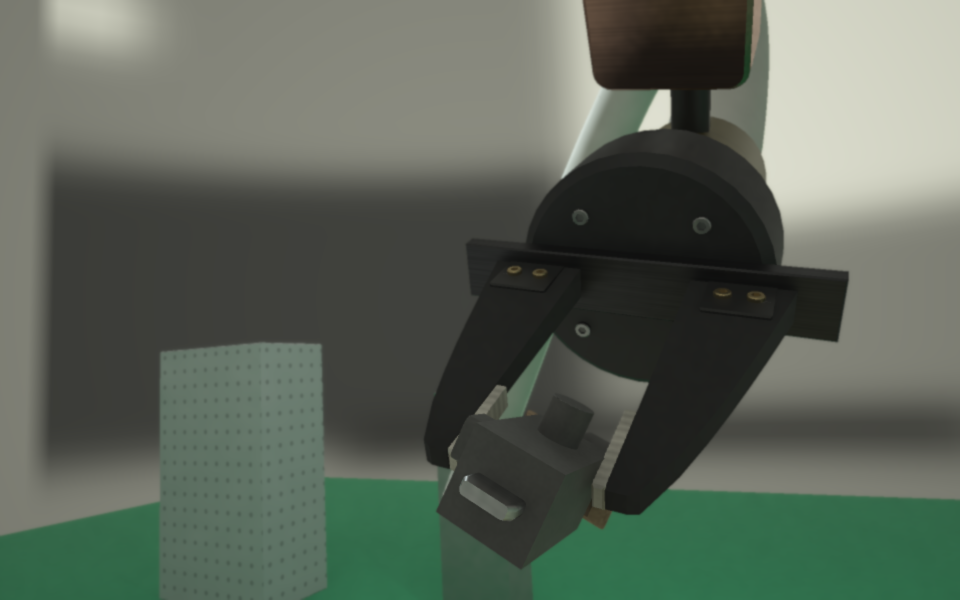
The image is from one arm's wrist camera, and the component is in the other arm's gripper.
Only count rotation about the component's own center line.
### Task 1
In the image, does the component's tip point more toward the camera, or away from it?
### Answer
toward

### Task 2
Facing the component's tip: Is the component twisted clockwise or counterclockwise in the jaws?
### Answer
clockwise

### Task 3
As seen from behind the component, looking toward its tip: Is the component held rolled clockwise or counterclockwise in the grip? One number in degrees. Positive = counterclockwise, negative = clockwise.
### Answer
16.9

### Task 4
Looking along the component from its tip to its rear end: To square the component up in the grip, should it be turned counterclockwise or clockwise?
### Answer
counterclockwise
